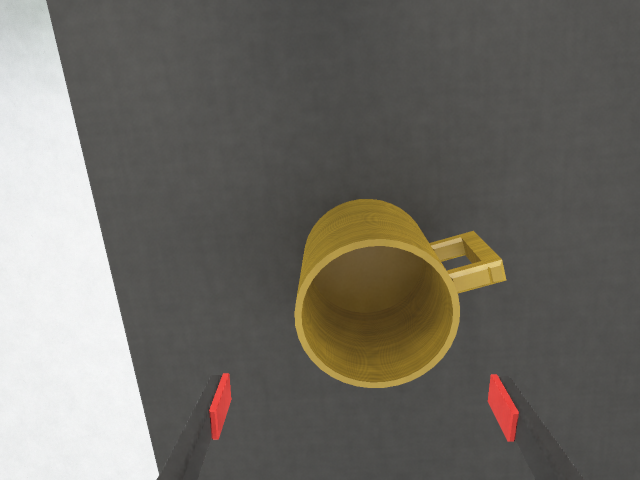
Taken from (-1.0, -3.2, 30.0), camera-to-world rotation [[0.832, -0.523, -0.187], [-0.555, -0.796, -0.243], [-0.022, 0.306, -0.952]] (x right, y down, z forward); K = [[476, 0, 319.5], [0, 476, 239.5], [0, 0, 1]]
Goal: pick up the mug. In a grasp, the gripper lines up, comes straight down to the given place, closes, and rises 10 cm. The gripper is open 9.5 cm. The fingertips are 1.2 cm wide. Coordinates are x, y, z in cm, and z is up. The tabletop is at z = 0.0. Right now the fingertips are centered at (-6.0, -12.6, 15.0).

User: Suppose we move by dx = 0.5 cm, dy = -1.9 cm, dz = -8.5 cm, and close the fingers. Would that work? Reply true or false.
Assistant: true

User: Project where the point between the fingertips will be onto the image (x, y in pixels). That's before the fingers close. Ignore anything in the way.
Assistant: (376, 314)

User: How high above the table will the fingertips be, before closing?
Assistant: 6.5 cm

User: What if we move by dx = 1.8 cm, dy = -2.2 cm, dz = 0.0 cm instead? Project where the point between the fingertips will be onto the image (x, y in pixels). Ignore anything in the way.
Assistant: (431, 405)

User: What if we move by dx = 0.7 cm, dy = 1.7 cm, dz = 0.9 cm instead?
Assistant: (350, 357)
